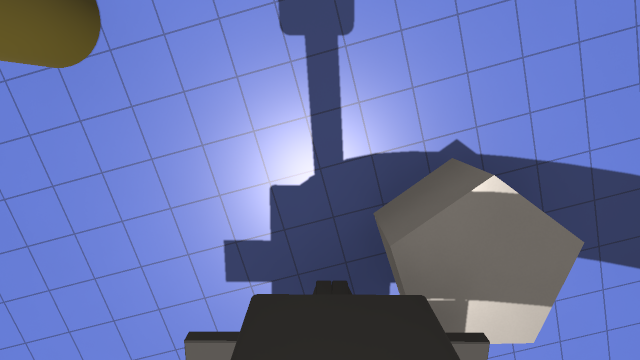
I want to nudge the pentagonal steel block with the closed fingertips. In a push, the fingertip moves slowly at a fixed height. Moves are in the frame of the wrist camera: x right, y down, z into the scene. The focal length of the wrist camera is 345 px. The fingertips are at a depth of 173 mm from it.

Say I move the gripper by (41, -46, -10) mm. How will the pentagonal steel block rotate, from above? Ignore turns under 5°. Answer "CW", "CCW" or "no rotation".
CW

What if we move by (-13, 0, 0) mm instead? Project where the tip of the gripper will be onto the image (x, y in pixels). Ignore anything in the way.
(306, 294)
